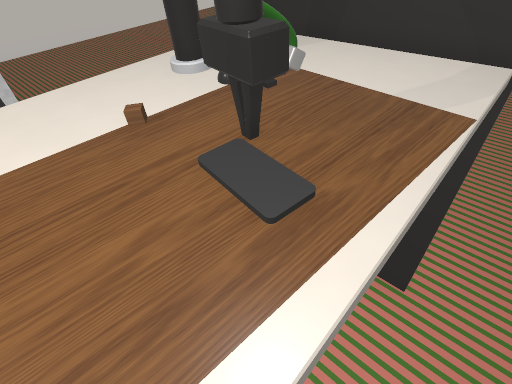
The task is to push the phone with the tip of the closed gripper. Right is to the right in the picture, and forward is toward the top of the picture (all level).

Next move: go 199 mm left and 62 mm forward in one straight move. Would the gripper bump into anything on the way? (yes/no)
yes
